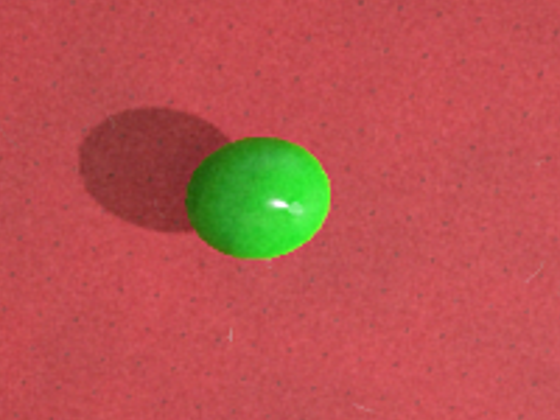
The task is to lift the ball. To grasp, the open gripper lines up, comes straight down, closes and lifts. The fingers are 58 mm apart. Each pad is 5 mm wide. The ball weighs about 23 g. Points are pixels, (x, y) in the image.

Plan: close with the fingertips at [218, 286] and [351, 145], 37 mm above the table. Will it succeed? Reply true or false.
false
